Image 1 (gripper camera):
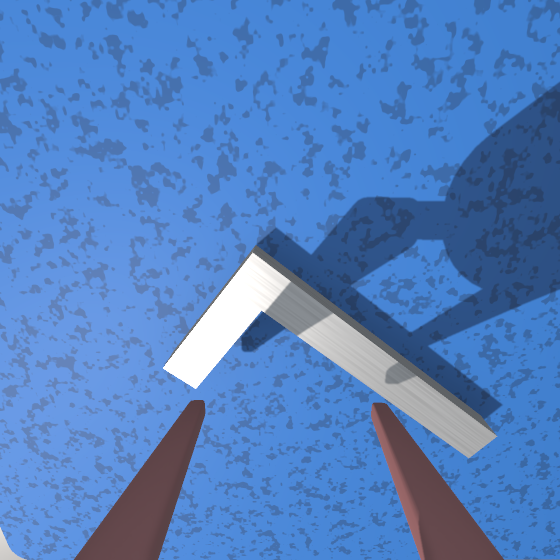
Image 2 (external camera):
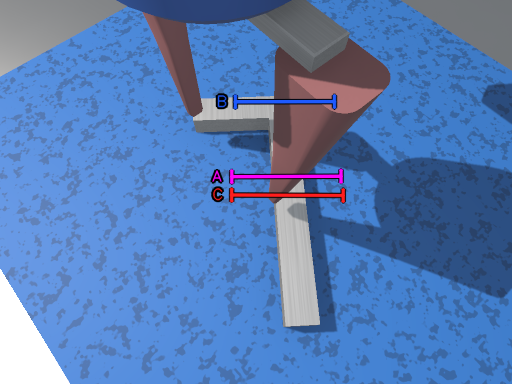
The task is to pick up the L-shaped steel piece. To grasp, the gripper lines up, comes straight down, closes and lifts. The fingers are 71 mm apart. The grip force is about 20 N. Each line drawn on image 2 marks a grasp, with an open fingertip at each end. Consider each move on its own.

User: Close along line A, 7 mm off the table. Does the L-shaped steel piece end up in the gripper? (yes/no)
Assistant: yes

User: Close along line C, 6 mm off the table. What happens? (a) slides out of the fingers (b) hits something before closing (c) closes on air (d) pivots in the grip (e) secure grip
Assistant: e
